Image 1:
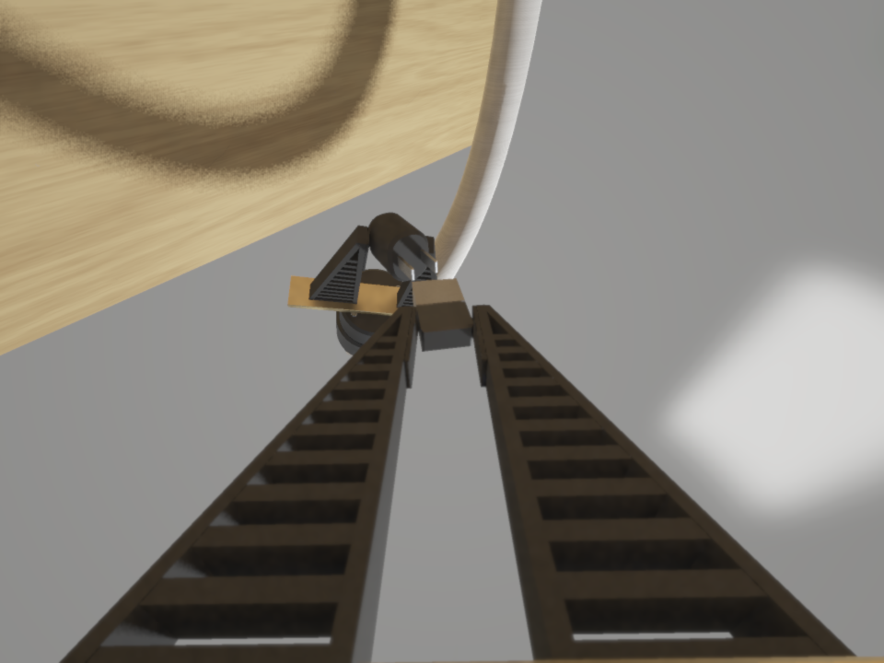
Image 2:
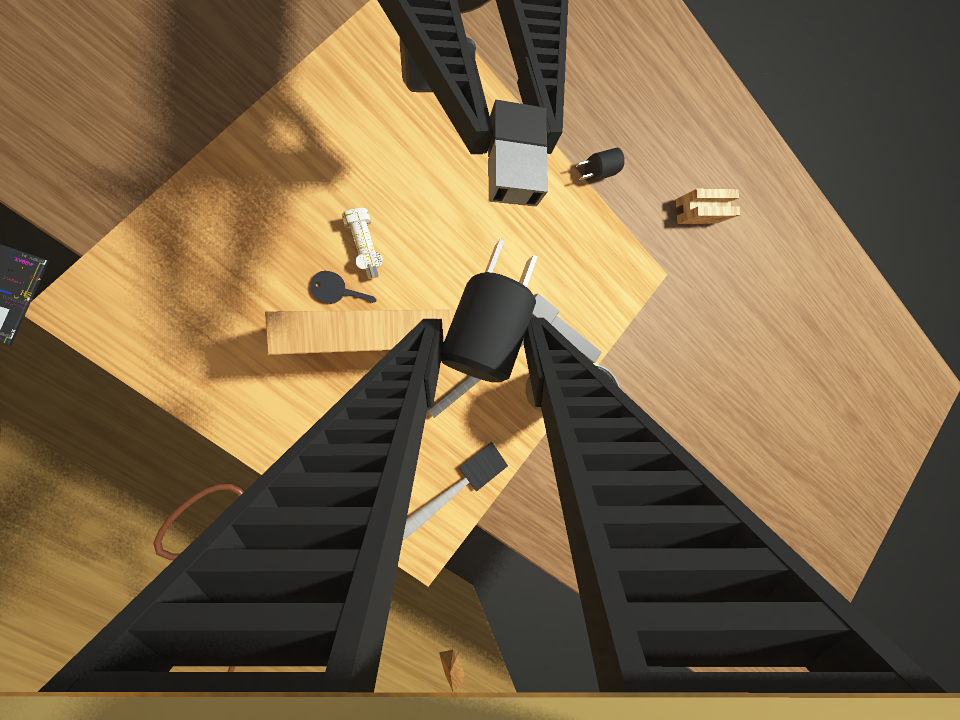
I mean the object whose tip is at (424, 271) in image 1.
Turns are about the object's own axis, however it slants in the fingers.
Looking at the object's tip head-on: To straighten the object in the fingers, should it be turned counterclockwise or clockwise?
clockwise
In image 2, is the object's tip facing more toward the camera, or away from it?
away
